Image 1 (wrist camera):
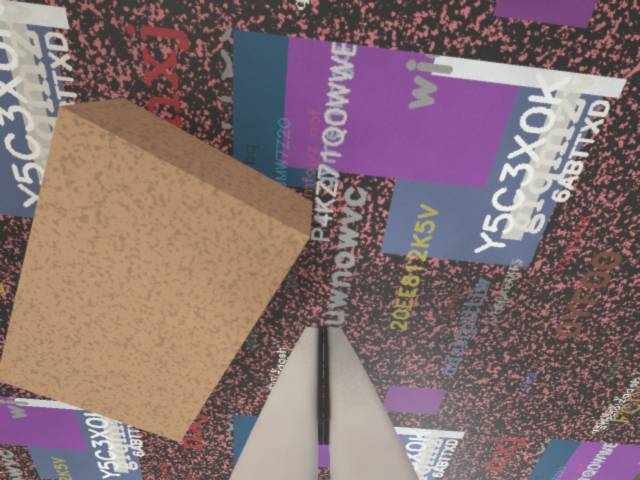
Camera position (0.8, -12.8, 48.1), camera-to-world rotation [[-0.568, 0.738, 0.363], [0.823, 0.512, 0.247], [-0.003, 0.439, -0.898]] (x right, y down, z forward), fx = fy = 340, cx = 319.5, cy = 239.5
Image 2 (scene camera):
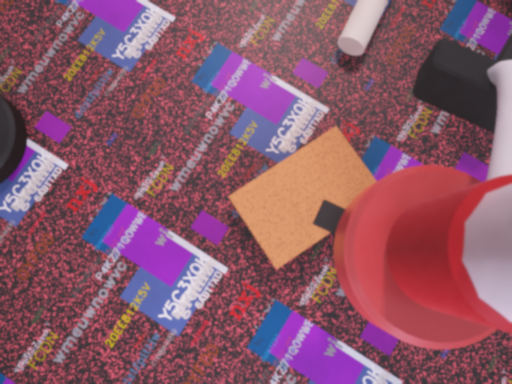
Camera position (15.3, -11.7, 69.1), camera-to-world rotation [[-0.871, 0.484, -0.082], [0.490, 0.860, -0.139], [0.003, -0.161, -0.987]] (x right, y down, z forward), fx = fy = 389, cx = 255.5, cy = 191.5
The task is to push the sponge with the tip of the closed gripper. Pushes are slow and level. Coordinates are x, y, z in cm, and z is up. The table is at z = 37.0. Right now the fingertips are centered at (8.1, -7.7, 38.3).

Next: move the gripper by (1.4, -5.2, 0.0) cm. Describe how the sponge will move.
It slides along with almost no turn.
